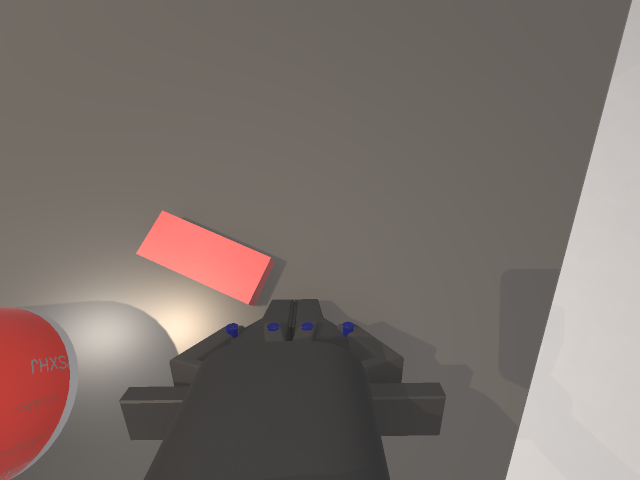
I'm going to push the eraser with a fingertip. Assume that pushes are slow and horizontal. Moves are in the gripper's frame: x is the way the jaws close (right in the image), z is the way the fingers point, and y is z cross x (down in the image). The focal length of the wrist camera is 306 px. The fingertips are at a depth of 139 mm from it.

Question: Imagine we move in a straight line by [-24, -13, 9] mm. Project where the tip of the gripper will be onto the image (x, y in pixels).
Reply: [243, 282]

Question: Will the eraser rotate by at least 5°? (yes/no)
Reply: no

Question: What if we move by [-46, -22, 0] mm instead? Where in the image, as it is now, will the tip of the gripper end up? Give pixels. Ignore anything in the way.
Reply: [186, 274]

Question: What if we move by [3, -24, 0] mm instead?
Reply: [301, 269]

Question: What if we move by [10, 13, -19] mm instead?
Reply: [318, 371]
